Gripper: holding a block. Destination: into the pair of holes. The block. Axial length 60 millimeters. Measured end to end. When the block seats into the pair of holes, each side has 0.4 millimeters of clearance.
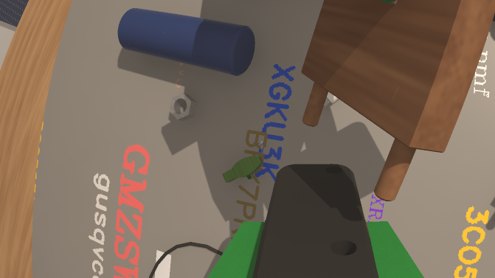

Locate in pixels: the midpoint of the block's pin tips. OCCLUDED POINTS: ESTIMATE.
(339, 154)

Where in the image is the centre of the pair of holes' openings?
(338, 201)

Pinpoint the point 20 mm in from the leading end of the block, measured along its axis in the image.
(363, 89)

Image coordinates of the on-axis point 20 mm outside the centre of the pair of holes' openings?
(339, 137)

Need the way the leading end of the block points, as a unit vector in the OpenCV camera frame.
[-0.30, 0.93, 0.22]

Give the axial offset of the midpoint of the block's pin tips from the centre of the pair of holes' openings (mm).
14

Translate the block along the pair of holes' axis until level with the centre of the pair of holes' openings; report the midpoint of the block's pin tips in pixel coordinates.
(338, 196)

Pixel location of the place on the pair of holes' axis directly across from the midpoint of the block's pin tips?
(339, 158)

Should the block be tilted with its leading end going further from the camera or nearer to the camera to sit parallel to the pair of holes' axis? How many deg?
1.5° further

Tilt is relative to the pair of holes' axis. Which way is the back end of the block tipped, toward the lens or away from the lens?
Away from the lens

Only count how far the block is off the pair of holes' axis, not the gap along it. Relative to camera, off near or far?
Far

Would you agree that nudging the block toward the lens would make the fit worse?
No

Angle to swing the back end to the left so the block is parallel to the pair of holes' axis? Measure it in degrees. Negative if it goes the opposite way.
17.7

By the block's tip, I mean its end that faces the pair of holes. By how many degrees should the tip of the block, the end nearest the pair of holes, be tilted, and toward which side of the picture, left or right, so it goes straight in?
17.7° to the right

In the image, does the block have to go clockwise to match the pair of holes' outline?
Yes.

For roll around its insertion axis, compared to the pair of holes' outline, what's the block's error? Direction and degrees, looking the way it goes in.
Counterclockwise 24.2°

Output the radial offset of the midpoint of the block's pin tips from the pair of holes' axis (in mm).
3
